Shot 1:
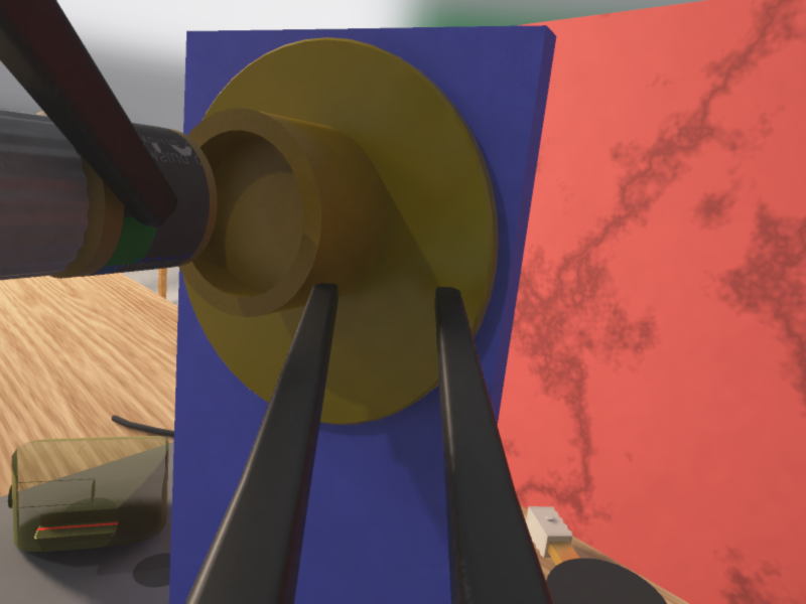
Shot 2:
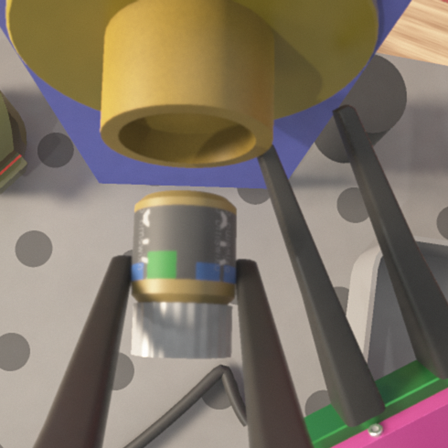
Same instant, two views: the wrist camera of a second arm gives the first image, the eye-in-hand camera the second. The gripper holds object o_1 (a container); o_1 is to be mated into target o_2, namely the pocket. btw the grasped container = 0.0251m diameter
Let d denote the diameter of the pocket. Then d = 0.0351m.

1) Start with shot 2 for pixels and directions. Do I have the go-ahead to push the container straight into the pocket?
Yes. It's lined up and straight, so push it straight in.
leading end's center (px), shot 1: (175, 199)
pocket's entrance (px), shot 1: (237, 215)
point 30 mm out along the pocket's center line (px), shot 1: (109, 216)
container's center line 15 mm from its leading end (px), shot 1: (102, 197)
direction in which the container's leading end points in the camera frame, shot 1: [0.47, -0.13, 0.87]
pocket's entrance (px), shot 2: (187, 141)
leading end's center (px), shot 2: (186, 201)
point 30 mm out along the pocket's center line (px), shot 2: (183, 257)
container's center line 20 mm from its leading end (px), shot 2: (183, 282)
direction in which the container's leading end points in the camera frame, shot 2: [0.03, -0.99, 0.10]
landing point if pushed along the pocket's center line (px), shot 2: (188, 137)
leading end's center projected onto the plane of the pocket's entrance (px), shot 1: (238, 200)

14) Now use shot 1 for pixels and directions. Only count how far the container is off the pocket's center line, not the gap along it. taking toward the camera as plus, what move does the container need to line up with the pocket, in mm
-1 mm
